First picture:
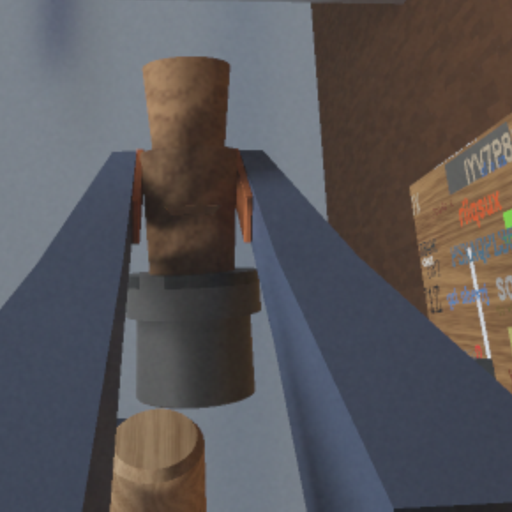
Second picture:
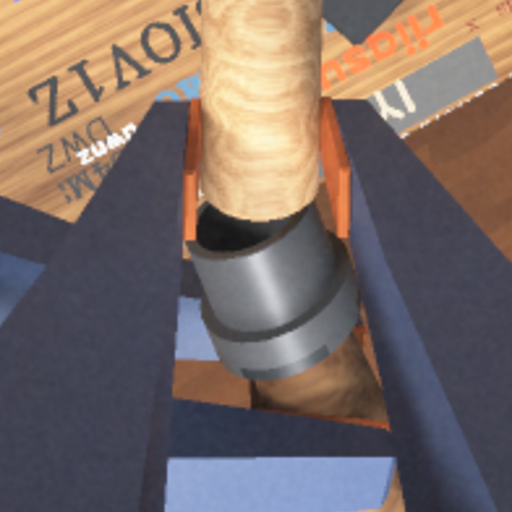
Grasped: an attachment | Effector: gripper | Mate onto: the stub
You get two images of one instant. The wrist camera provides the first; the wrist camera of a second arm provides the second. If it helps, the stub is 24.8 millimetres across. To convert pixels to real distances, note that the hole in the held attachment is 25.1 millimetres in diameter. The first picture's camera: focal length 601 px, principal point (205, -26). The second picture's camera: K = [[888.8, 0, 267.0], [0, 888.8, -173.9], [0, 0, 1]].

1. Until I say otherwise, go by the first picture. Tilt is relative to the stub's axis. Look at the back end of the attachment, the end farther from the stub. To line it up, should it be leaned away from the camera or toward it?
Toward it
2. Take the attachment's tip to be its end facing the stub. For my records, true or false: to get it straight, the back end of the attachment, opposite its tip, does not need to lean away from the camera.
True
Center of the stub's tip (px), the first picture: (155, 437)
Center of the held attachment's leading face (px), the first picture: (195, 393)
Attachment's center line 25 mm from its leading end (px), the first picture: (192, 281)
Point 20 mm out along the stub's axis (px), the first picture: (153, 355)
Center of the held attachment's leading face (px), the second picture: (247, 212)
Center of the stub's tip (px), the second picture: (258, 191)
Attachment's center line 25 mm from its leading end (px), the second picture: (284, 306)
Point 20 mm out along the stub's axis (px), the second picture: (257, 279)
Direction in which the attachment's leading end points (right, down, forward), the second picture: [-0.34, -0.93, -0.17]
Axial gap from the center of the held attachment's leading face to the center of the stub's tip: 11.0 mm
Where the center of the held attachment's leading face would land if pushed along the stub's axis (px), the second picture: (248, 166)
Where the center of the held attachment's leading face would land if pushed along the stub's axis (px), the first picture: (196, 438)
